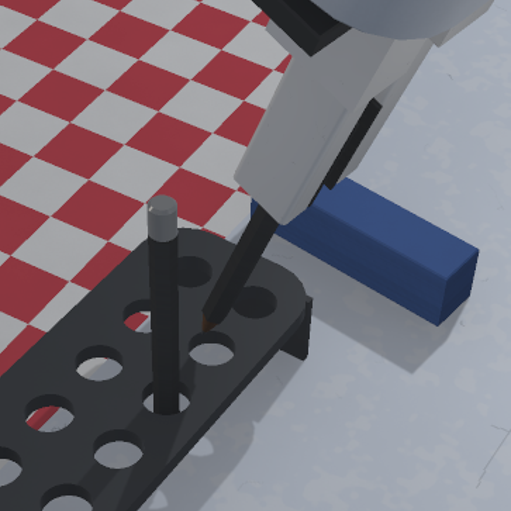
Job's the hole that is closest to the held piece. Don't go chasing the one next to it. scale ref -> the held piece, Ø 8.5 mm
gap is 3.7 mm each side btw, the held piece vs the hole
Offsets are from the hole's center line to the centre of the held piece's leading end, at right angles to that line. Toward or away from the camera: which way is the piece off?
Away from the camera

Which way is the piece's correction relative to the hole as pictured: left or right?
Right

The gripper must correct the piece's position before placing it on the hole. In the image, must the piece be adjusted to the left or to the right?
To the right

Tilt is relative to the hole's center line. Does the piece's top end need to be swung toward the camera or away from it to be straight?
The top end needs to be swung away from the camera.

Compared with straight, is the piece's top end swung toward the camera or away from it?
The top end is swung toward the camera.

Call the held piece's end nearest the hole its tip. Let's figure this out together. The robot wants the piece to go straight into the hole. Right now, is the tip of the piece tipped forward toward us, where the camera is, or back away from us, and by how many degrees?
Back away from us, 14 degrees.

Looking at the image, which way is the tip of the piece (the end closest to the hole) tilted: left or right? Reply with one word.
left
